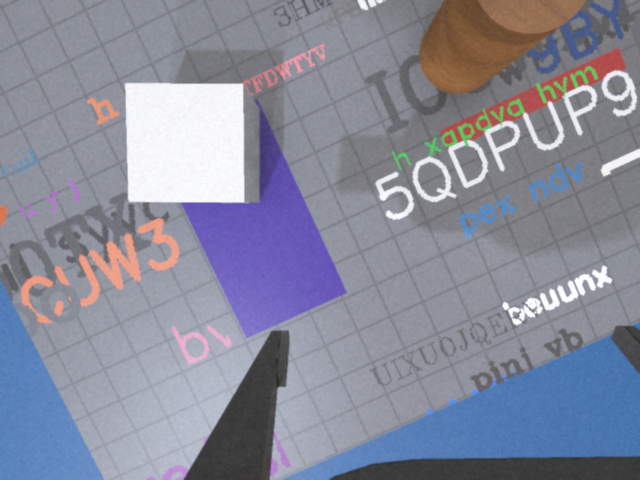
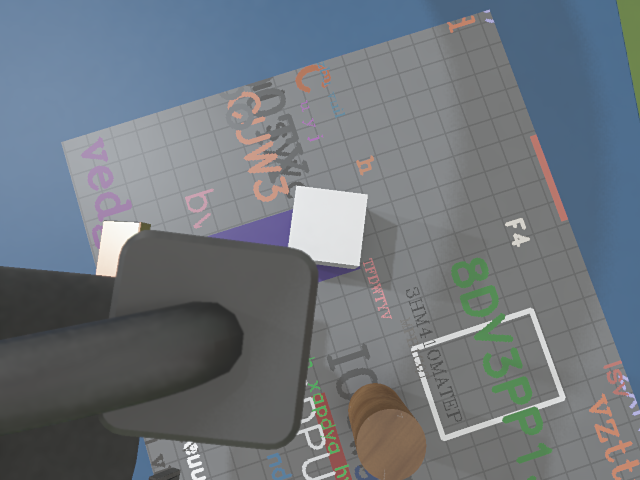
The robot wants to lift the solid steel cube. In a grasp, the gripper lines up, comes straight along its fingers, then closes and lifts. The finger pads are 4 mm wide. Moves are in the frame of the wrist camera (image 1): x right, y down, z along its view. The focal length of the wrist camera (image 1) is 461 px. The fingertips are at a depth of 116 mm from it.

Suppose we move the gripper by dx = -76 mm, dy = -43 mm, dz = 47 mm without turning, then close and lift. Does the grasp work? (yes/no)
yes
